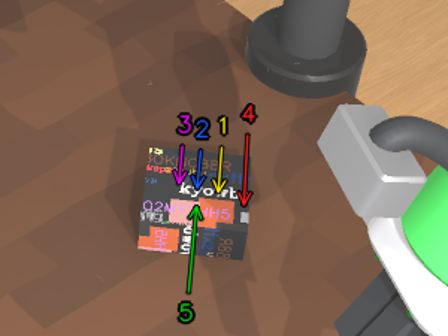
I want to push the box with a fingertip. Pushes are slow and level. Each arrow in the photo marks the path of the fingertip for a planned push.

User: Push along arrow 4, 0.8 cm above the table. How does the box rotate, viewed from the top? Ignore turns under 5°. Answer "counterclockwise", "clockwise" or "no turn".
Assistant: clockwise
